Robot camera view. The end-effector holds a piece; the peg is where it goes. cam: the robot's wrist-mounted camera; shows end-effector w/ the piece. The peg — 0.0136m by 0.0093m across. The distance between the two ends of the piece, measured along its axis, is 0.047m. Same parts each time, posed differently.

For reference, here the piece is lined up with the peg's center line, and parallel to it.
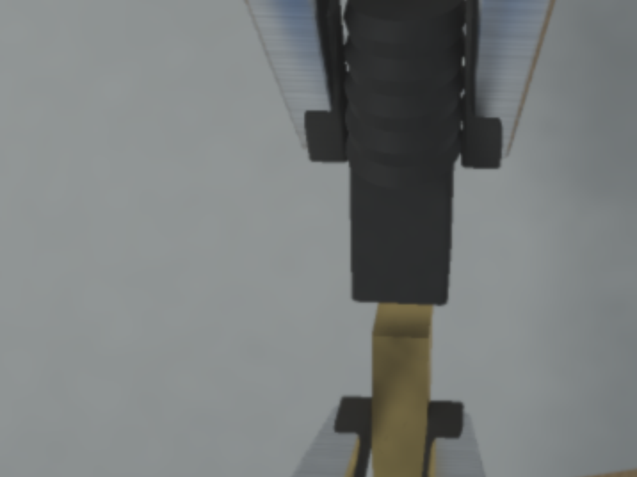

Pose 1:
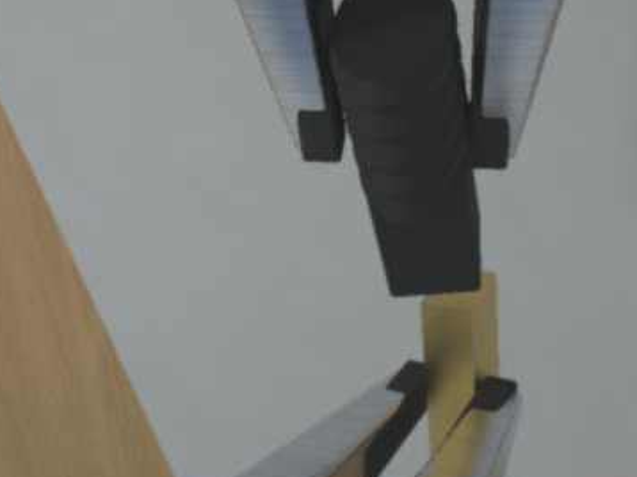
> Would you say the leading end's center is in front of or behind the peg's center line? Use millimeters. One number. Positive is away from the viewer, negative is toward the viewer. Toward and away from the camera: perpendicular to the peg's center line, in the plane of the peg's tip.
-2.0
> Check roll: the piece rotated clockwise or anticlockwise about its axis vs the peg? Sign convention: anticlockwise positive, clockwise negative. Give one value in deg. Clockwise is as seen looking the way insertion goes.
+18.9
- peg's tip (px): [459, 287]

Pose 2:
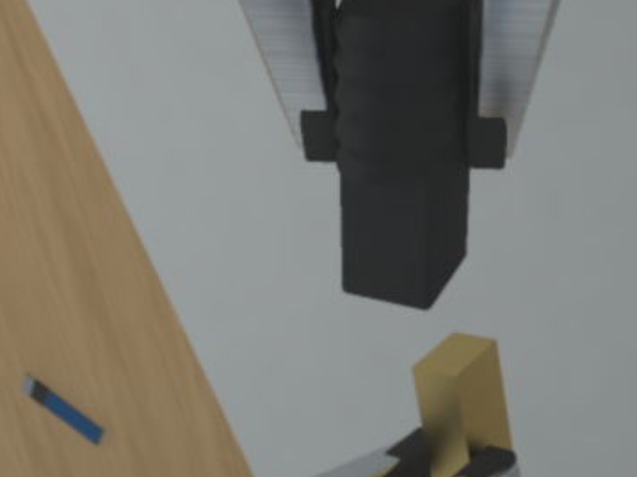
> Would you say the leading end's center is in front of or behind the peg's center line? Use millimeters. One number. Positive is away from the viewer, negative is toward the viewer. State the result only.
-5.9
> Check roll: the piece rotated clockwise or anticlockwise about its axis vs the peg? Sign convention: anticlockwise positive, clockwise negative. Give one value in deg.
+14.2
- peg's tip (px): [454, 353]

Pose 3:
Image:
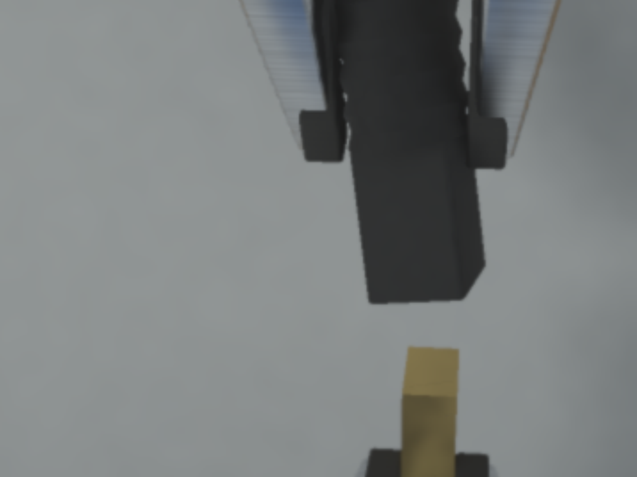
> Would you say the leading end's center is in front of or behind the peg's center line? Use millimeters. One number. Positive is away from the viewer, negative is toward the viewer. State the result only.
-6.0
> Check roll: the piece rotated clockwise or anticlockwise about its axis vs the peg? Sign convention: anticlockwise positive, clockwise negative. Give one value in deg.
-9.5
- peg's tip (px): [431, 370]

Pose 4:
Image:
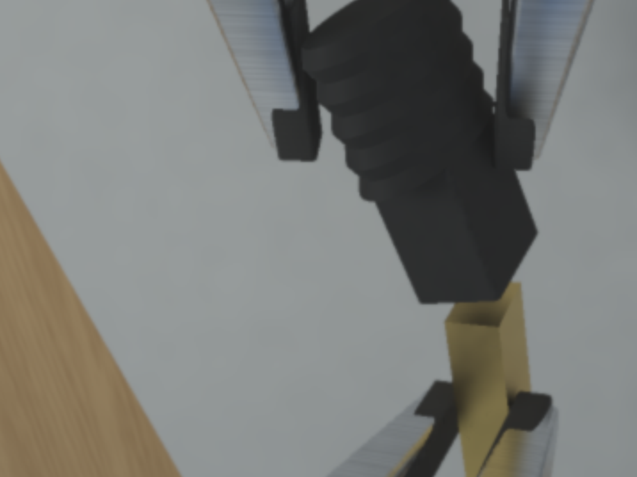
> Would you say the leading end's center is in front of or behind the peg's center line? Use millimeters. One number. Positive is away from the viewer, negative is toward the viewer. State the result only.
-0.2
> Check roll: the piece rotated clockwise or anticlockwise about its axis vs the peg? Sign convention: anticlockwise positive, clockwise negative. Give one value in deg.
-5.7
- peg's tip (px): [483, 301]

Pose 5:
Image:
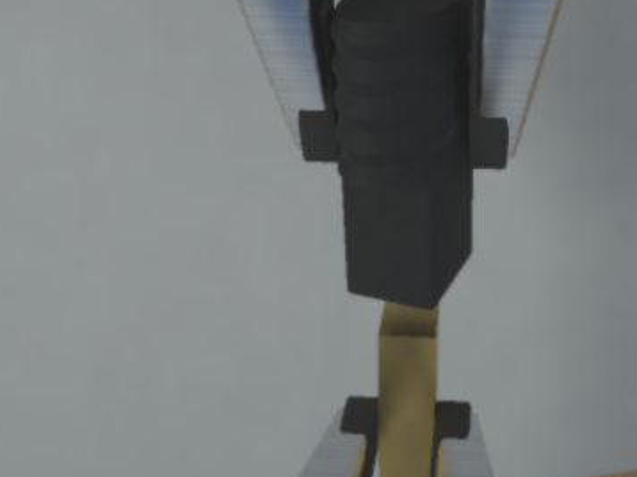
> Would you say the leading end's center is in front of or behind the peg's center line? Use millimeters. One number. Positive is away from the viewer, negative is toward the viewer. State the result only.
+1.6
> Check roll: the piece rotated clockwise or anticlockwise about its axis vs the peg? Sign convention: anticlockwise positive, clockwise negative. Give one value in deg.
-18.0
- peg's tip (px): [410, 313]
